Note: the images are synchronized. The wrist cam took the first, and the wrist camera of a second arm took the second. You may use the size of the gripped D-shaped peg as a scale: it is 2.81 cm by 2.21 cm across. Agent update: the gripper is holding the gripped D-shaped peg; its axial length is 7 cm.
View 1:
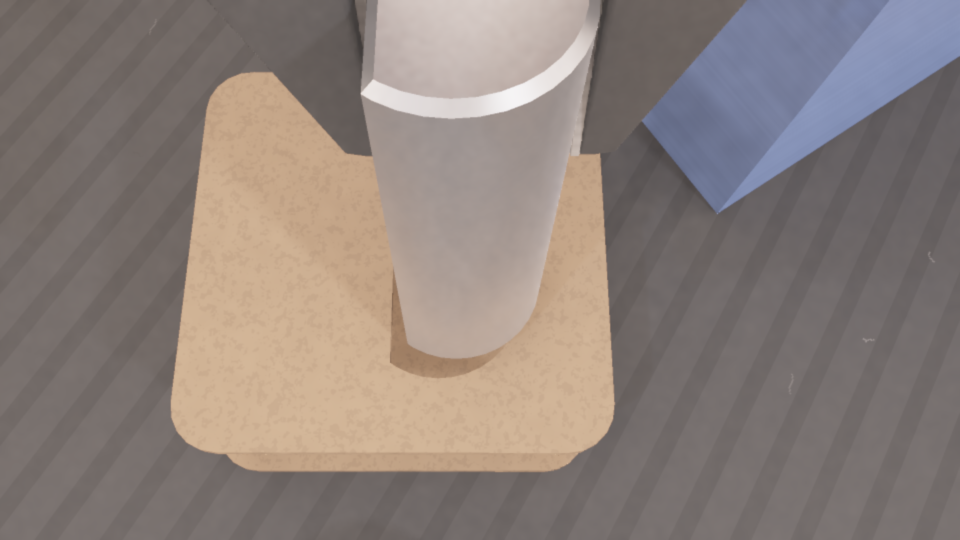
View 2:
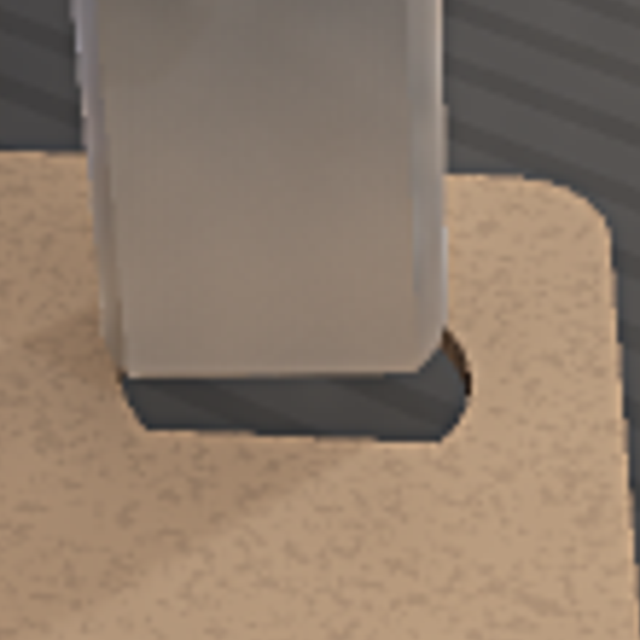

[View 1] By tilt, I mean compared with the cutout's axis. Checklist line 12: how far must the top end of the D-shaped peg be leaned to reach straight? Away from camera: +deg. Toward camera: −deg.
-5.1°

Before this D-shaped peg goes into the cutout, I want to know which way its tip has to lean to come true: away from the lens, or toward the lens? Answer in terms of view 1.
Away from the lens

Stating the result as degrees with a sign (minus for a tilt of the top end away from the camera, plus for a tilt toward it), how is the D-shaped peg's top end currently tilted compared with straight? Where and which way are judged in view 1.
-5.1°

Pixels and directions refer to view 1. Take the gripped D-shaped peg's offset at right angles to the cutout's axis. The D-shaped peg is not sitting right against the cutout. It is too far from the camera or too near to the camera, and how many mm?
Too far from the camera, by 2 mm.

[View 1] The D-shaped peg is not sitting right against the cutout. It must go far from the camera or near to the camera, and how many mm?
Near to the camera, by 2 mm.

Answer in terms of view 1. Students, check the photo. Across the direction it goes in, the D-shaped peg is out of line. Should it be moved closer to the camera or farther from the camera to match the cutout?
Closer

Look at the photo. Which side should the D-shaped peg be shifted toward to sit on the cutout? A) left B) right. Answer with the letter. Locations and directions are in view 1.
A

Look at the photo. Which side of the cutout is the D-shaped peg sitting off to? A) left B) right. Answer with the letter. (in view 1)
B
